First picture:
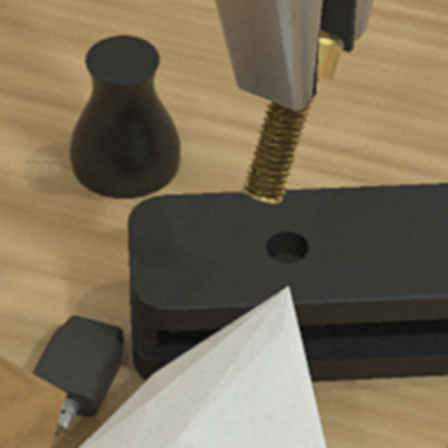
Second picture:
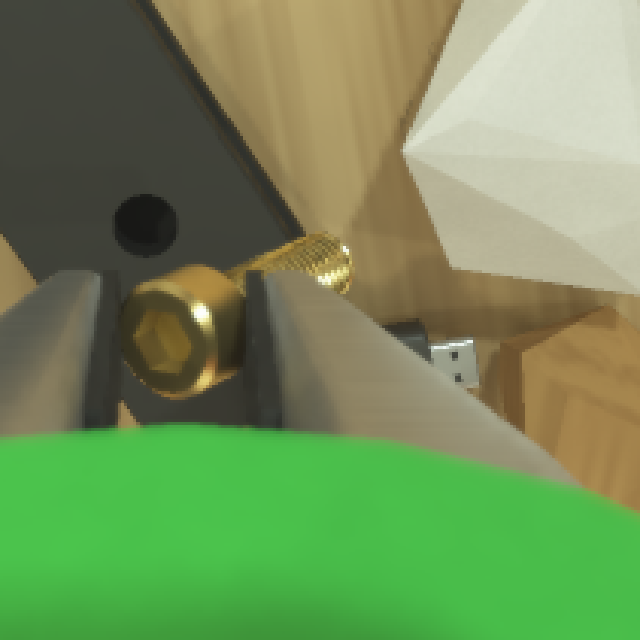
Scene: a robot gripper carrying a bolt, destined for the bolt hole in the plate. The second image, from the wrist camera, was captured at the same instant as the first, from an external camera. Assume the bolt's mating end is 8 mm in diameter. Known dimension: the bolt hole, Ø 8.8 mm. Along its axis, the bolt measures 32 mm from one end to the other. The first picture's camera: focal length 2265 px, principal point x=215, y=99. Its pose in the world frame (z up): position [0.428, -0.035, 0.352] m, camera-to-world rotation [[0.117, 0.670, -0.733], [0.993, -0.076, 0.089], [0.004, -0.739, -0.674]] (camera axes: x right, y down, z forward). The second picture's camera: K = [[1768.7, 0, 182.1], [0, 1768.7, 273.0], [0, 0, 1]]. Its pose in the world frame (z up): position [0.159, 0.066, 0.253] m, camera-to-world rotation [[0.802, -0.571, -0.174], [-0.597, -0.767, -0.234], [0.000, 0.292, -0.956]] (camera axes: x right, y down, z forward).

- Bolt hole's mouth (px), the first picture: x=287, y=247
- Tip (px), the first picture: x=261, y=196
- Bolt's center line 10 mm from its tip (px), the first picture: x=276, y=145
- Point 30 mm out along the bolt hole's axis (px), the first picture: x=291, y=138
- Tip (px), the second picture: x=325, y=264
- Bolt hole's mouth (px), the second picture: x=145, y=225
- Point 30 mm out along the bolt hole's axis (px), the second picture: x=140, y=293
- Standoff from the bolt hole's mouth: 35.1 mm
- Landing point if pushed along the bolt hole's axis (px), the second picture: x=305, y=189
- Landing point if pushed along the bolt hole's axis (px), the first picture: x=257, y=325
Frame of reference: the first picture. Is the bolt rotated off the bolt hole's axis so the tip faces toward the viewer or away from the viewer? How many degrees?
32° toward
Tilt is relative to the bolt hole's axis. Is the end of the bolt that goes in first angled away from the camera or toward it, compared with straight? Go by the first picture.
toward
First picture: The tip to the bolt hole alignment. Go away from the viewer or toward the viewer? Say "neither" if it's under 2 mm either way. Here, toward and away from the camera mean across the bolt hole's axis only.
Away
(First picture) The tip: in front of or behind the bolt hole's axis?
In front
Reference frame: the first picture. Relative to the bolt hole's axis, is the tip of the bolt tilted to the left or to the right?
Left
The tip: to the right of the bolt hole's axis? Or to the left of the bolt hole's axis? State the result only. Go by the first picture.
Left
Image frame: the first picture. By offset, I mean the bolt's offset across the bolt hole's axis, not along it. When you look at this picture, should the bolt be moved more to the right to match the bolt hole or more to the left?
right
